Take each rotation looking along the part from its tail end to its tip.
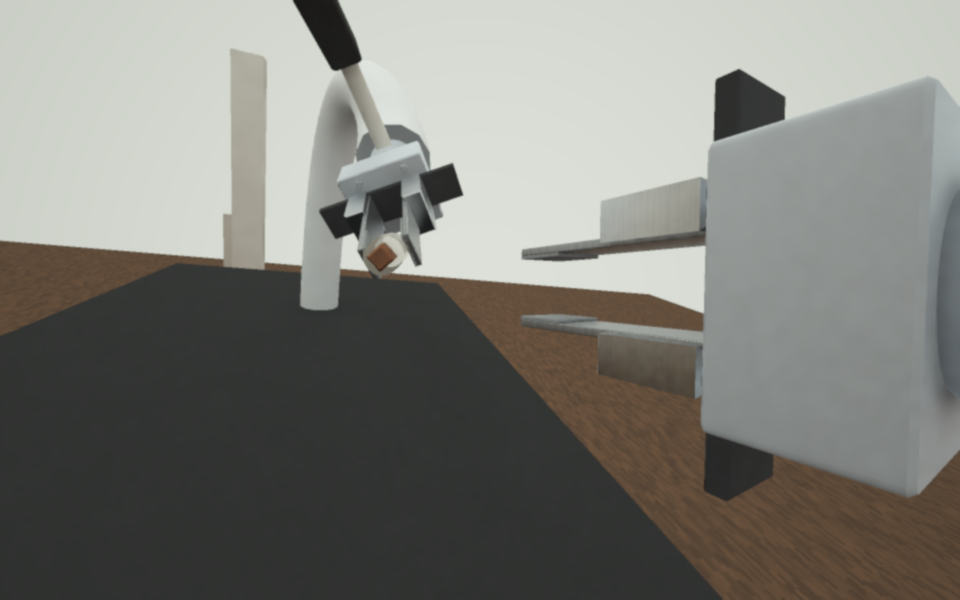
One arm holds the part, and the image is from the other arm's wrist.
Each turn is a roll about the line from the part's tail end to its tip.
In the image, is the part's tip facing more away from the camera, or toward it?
toward
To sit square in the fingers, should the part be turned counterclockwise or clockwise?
counterclockwise
